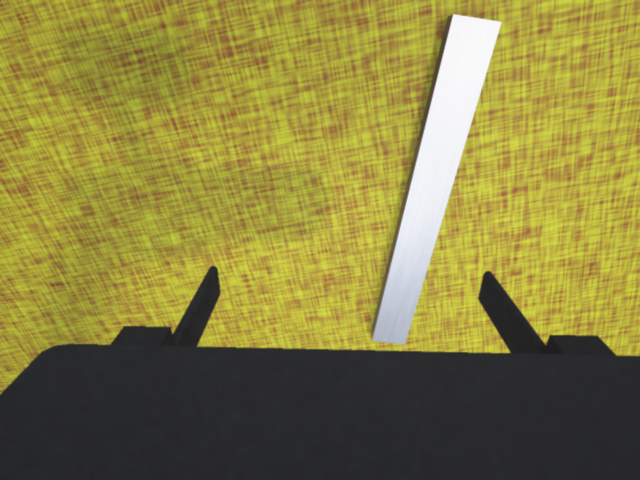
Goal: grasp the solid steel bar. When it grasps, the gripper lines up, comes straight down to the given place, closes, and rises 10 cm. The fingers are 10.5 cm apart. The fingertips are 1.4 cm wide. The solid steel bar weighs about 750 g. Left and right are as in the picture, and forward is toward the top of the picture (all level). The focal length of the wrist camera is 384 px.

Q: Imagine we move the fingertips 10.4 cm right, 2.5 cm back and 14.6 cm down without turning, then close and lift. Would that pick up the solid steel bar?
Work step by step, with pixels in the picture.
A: Open fingertips: [406, 208] and [543, 211]
Their height above the table: 0.5 cm
Way in: a finger hits the solid steel bar at [406, 204].
Answer: No

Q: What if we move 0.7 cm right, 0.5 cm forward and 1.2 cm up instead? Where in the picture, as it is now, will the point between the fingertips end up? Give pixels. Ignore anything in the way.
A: [370, 287]

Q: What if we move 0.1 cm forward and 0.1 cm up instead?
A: [349, 282]

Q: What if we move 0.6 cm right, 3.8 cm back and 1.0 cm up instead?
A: [361, 372]
